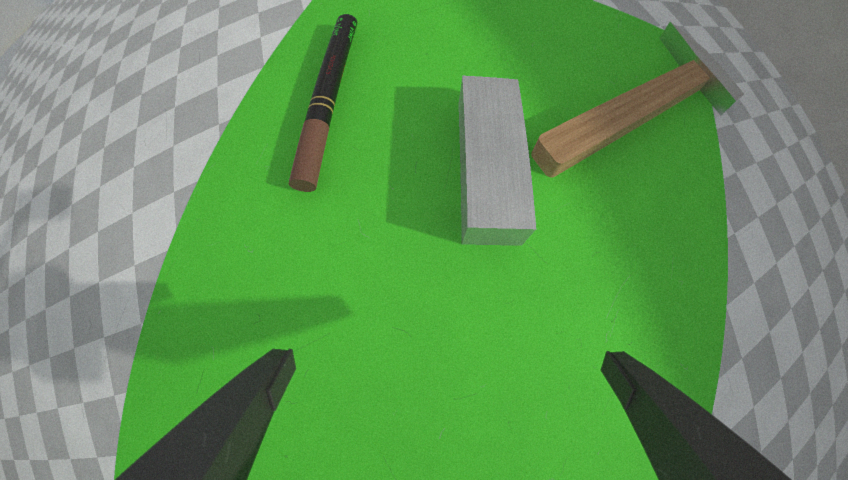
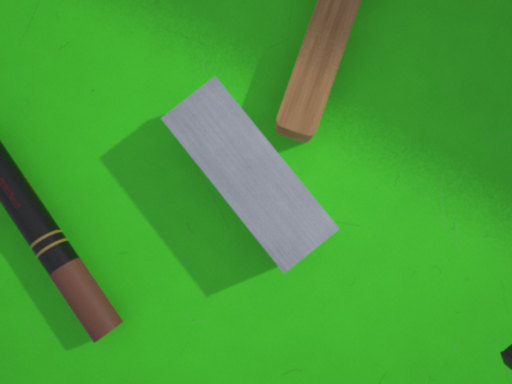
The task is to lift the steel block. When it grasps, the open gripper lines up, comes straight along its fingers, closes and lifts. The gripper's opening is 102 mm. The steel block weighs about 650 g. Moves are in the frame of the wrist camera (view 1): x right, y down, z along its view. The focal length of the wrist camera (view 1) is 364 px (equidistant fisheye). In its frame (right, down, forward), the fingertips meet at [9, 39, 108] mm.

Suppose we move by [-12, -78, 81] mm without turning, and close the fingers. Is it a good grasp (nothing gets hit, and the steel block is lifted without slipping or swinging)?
No.

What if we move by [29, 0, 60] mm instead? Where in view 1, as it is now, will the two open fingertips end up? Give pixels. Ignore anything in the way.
[397, 321] and [600, 319]
